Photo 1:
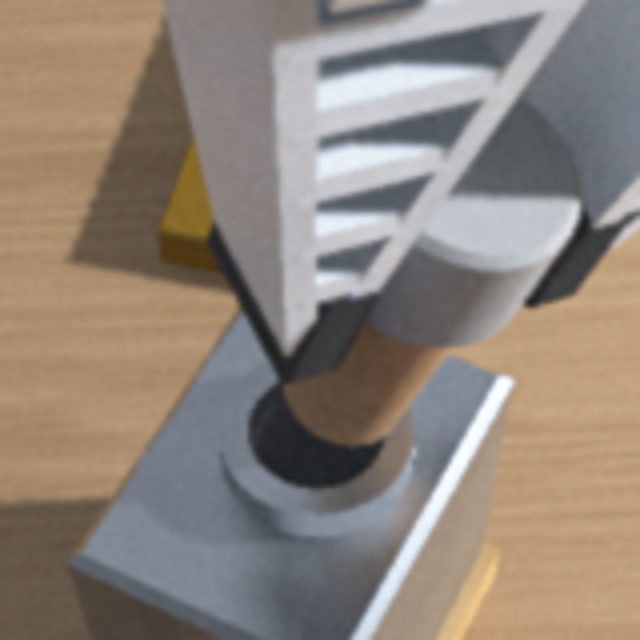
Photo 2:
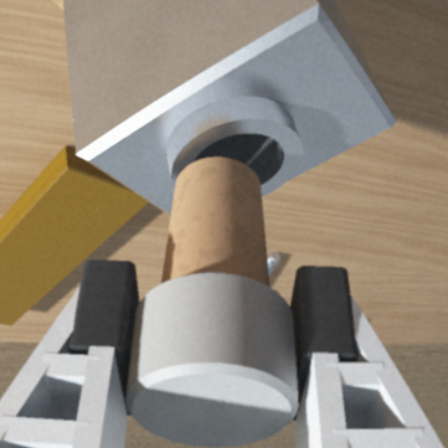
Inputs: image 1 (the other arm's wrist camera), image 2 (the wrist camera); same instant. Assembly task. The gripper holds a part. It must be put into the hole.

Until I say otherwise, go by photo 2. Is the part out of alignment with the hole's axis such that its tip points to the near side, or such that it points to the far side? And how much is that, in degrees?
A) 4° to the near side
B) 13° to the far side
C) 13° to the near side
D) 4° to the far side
B
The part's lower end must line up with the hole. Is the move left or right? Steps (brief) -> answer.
Tip at (218, 189), hole at (238, 165)
Gap along the axis ≈ 4.0 mm
Pushed straight in, it lands at (213, 173)
Its miss has a component of 25.4 px left
Scale that way ≈ 5.31 px/mm
Offset = 25.4 / 5.31 = 4.8 mm
So: right
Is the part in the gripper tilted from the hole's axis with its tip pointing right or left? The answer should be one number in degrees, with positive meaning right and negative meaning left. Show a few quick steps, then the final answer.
Tip at (218, 189)
30 mm back along its center line: (214, 322)
If it were straight, that would be at (254, 335)
The difference has a component of 34.1 px left
At about 6.27 px/mm, that's 34.1 / 6.27 = 5.4 mm
Its rear end leans asin(5.4 / 30) = 10° that way, so its tip points right
So: +10
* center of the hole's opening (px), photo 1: (316, 429)
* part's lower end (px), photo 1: (343, 390)
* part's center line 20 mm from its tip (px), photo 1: (392, 303)
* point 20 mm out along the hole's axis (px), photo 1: (315, 336)
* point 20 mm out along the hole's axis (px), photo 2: (263, 254)
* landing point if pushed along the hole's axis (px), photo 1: (343, 407)
